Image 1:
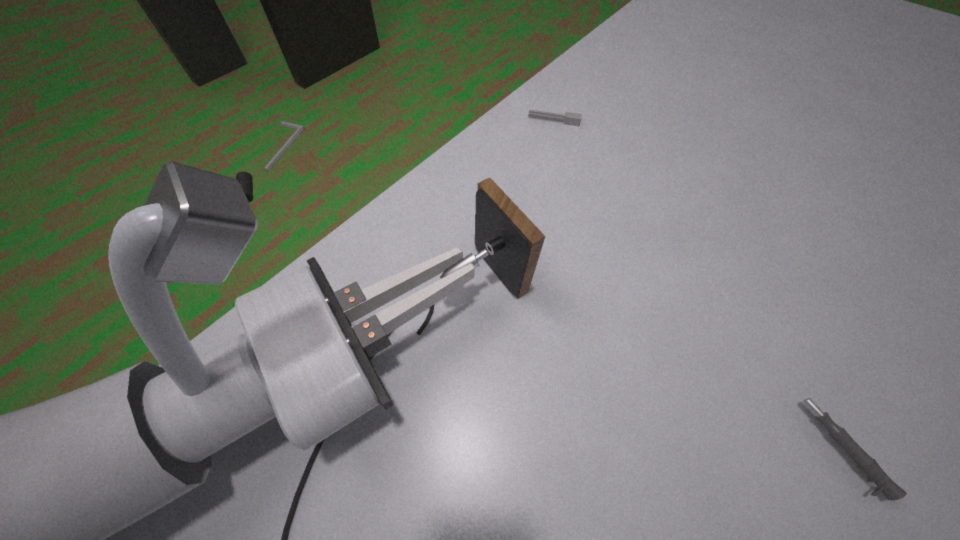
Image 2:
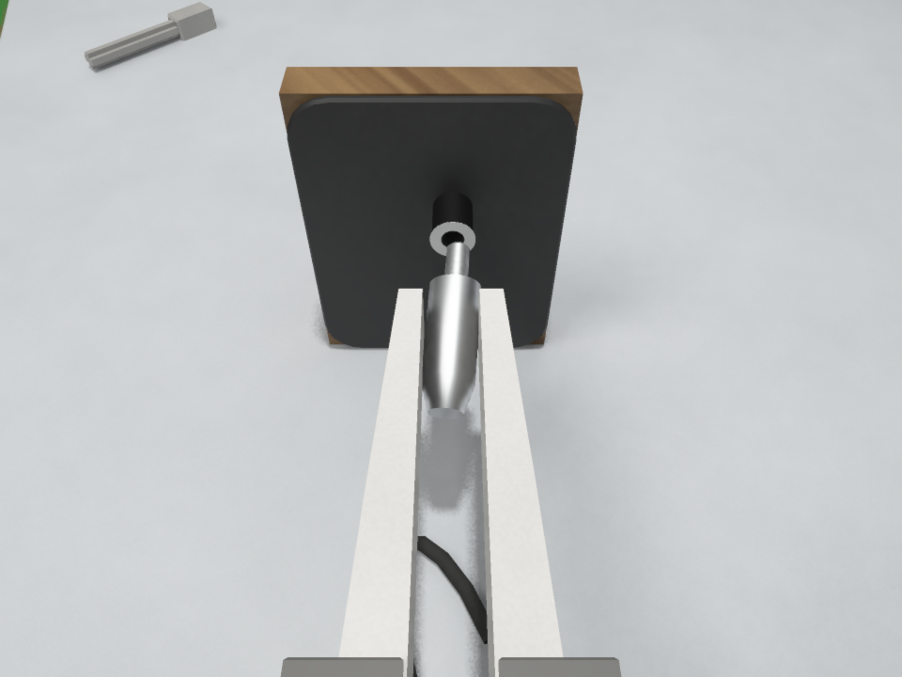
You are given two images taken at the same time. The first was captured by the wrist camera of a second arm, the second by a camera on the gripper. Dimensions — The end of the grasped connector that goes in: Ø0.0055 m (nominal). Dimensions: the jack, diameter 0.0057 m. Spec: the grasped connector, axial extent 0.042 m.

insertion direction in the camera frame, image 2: [0.00, -0.76, 0.65]
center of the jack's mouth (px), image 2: x=452, y=239
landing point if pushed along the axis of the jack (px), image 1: x=490, y=249
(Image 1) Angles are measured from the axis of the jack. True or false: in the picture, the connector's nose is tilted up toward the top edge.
True
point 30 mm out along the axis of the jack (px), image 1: x=457, y=266
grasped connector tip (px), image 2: x=458, y=246
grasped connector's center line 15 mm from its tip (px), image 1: x=471, y=261
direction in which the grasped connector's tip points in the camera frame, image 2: [0.07, -0.91, 0.40]
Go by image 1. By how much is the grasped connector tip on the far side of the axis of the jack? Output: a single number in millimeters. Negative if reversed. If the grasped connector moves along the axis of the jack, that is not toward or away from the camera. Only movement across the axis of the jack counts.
-1.1
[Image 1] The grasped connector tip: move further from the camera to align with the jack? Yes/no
yes
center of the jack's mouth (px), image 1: x=489, y=248
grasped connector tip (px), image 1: x=487, y=251
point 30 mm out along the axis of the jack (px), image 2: x=452, y=333
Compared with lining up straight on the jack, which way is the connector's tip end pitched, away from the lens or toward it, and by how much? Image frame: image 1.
Toward the lens, 17°
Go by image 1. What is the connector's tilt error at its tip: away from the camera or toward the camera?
The tip is off by 17° toward the camera.
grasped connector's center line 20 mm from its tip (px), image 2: x=452, y=321
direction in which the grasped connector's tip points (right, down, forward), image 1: [0.84, -0.55, 0.02]
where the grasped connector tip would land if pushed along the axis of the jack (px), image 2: x=458, y=238
